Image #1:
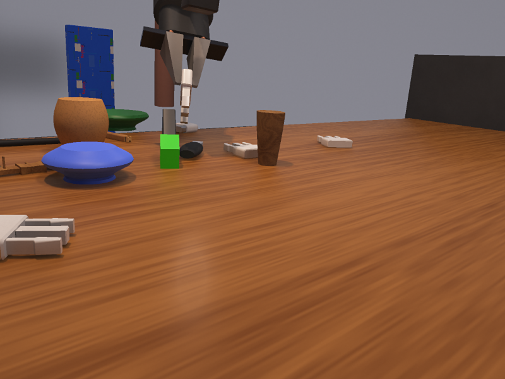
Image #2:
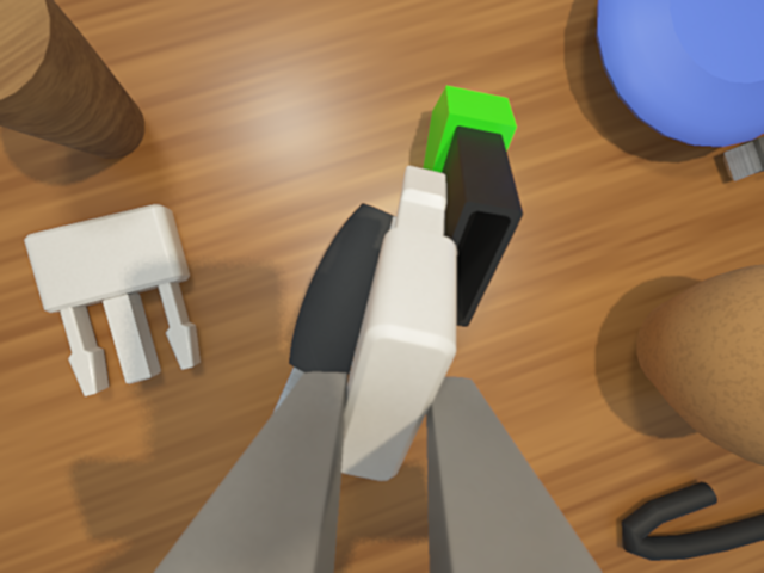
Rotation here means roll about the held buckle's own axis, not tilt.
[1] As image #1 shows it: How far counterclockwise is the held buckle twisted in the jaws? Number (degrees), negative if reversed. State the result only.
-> 10
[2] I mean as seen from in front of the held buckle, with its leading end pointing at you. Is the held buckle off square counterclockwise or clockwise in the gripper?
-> counterclockwise
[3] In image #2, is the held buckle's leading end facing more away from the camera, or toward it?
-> away
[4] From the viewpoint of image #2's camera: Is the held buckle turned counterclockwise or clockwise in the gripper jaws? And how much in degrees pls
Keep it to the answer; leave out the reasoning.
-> clockwise, 10°
